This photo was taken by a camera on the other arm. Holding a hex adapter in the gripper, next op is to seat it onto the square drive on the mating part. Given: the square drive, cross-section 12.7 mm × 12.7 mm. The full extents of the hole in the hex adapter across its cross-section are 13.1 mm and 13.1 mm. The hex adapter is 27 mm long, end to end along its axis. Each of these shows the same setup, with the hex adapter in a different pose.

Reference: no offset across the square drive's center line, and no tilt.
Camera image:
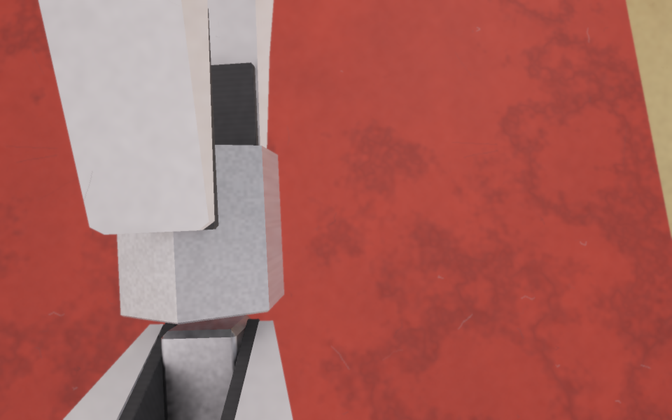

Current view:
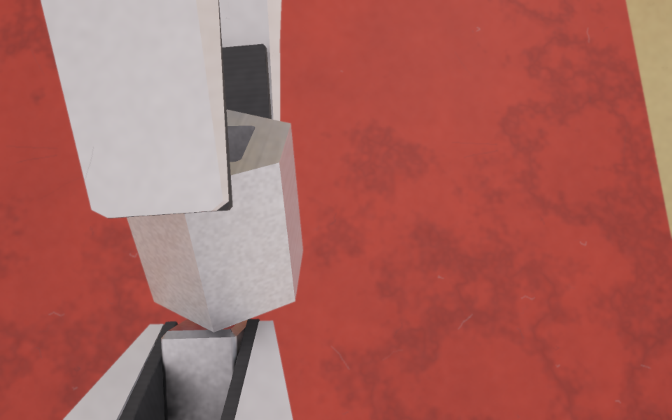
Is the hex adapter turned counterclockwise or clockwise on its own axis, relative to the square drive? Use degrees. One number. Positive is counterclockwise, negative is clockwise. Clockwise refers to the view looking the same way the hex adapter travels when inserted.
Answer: 0
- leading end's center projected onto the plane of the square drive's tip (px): (235, 316)
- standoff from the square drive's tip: 7 mm

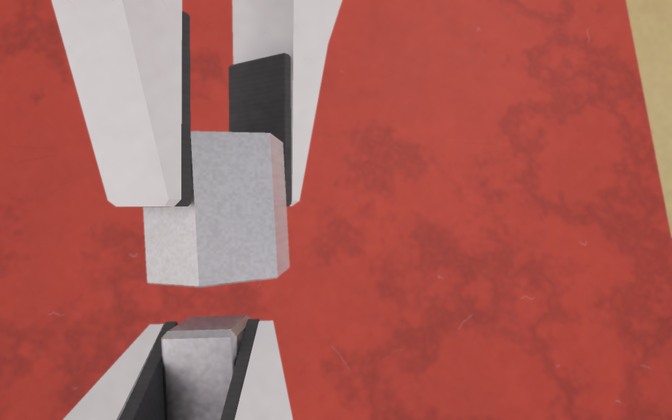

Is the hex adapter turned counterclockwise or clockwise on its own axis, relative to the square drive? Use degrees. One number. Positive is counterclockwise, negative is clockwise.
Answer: 0
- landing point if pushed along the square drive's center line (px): (224, 309)
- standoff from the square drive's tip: 7 mm

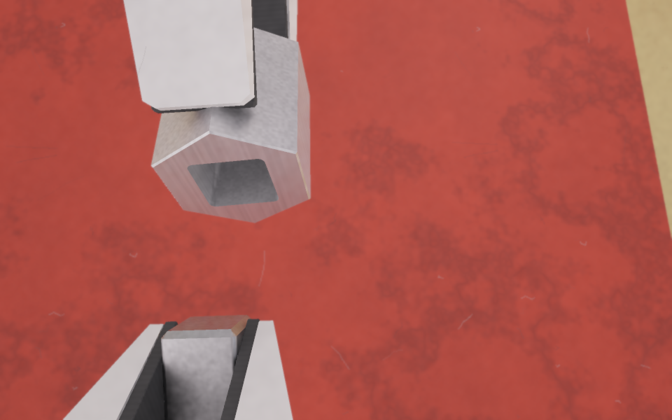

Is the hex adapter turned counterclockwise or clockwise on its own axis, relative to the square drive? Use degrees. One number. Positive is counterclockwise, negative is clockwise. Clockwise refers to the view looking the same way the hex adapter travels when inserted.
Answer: -1
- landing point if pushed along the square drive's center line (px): (241, 321)
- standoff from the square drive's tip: 24 mm

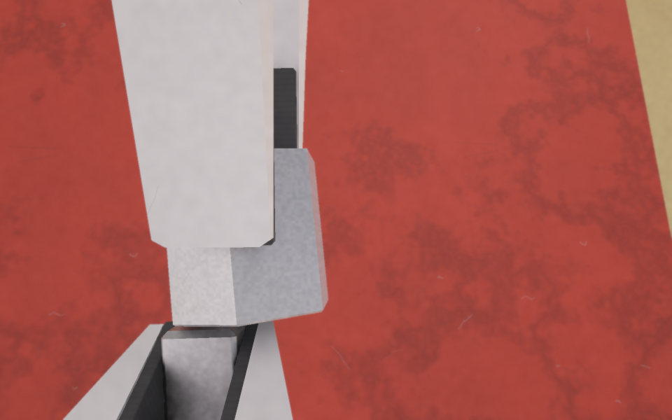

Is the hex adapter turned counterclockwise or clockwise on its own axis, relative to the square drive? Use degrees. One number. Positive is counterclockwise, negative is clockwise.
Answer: 1
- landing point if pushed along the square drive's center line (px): (257, 320)
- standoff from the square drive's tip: 1 mm

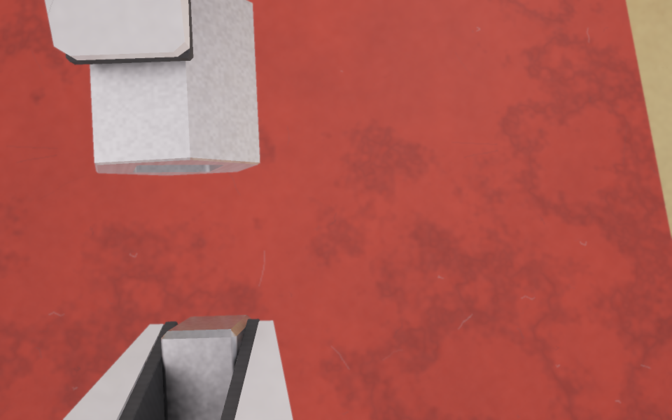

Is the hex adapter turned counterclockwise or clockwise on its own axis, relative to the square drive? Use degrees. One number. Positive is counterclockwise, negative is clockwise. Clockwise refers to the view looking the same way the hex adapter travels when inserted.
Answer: 29
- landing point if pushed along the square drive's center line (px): (184, 328)
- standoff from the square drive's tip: 27 mm

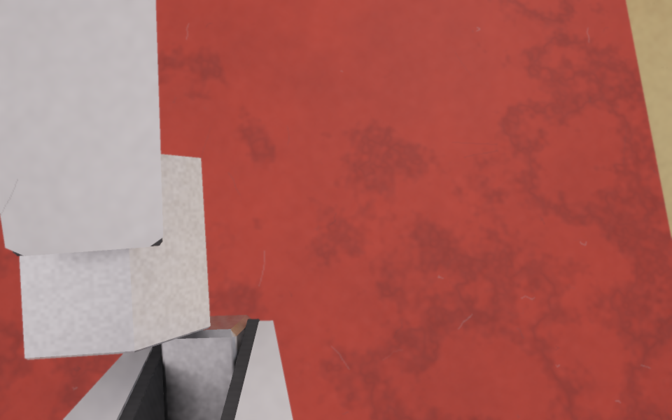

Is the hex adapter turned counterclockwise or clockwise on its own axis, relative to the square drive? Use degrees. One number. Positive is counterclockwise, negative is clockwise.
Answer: 35
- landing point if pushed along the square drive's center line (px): (119, 340)
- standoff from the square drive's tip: 1 mm

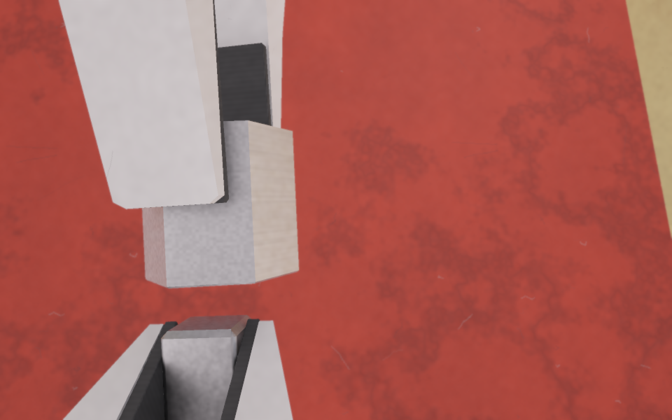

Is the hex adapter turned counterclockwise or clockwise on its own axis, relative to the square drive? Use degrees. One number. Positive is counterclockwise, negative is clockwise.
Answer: -22
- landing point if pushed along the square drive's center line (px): (225, 315)
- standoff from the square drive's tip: 7 mm
